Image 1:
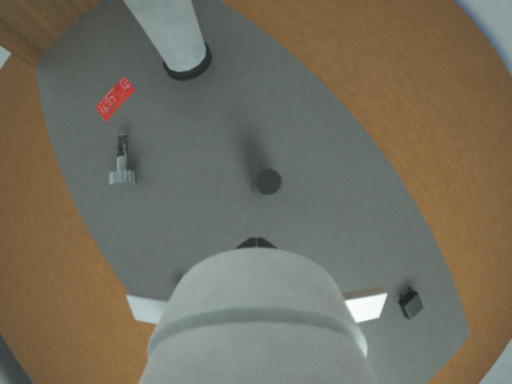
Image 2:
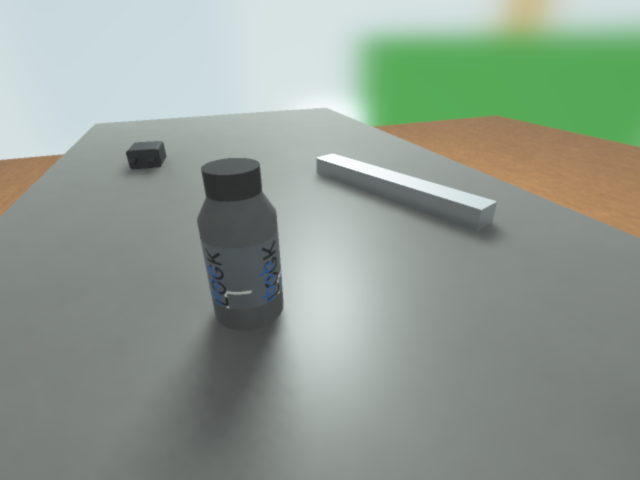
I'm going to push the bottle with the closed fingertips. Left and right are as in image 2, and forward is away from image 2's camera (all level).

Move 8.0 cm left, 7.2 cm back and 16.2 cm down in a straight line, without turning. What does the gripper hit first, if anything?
The bottle
